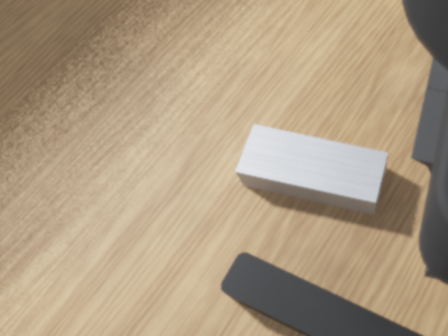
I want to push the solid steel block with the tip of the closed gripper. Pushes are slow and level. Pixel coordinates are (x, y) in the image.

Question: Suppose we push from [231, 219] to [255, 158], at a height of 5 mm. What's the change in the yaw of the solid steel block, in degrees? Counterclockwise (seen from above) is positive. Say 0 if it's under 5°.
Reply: -23
